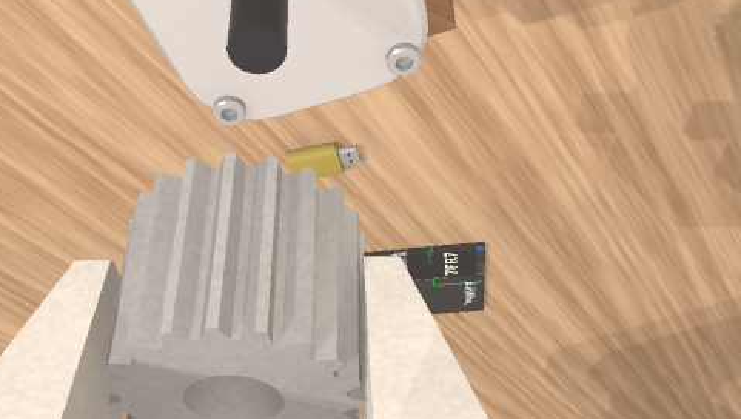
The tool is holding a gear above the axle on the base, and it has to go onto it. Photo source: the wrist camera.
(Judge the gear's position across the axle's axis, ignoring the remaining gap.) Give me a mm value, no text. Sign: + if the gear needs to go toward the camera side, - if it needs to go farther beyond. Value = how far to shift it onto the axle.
2.6
